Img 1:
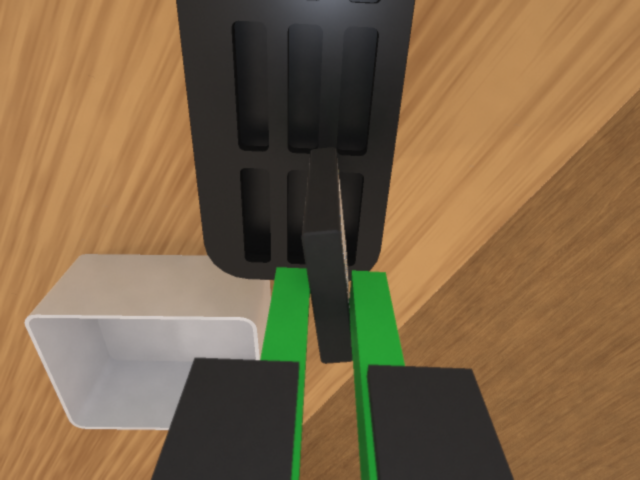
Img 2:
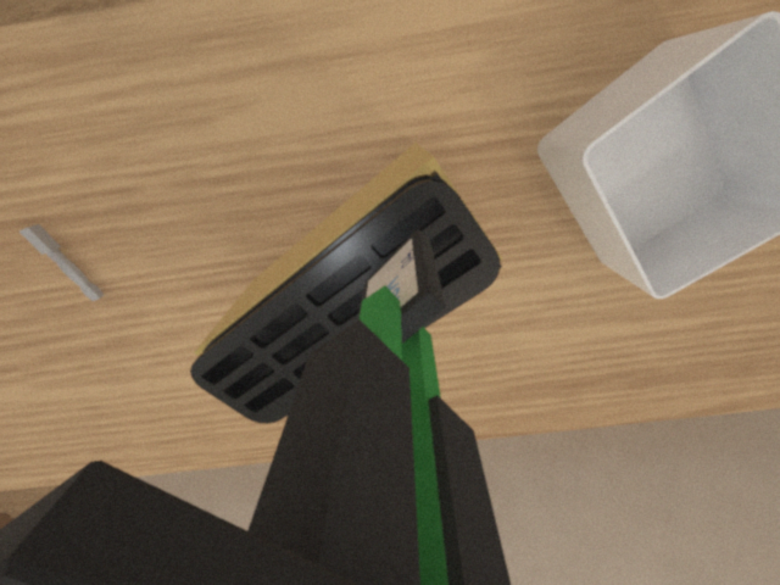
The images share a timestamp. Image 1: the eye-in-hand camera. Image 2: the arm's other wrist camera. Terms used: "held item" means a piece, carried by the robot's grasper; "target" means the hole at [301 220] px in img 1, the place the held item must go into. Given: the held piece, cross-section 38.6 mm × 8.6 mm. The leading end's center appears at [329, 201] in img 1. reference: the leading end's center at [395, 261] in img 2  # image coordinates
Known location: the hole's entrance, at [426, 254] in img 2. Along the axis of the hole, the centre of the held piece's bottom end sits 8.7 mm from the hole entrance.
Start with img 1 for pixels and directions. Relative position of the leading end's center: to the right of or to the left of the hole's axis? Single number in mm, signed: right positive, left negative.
9.8
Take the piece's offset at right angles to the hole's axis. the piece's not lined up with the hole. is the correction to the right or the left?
to the left
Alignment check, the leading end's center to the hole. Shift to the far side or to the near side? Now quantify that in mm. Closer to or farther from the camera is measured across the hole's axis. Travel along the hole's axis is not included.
Far side, 13.0 mm
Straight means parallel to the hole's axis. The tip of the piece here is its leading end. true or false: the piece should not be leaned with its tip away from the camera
true
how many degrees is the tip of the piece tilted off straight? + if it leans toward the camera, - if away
-2°
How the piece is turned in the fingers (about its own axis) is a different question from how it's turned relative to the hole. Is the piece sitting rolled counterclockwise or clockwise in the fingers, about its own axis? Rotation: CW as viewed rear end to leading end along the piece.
Counterclockwise
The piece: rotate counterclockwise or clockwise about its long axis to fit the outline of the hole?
Clockwise
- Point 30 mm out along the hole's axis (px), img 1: [296, 266]
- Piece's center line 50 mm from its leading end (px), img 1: [329, 285]
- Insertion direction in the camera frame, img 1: [0.01, -0.53, 0.85]
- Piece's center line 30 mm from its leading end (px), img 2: [396, 293]
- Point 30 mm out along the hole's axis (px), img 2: [434, 280]
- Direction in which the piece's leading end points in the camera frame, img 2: [0.01, -0.49, 0.87]
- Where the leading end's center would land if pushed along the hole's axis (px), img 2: [395, 254]
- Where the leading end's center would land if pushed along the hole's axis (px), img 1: [328, 190]
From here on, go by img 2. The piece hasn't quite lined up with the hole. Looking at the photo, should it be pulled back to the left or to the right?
It should be pulled back to the right.
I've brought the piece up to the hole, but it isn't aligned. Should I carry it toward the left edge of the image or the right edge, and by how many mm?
The right edge, 16.0 mm
